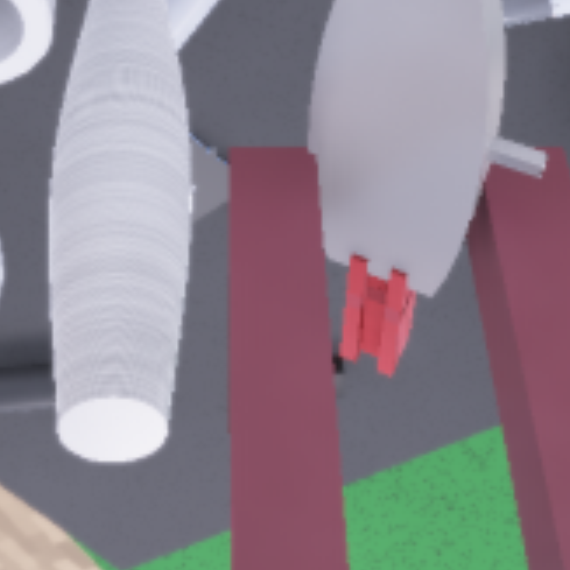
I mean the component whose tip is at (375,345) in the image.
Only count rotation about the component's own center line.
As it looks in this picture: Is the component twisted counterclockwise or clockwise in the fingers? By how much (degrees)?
Clockwise, 25.3°
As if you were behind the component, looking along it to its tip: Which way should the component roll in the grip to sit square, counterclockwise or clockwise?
Counterclockwise
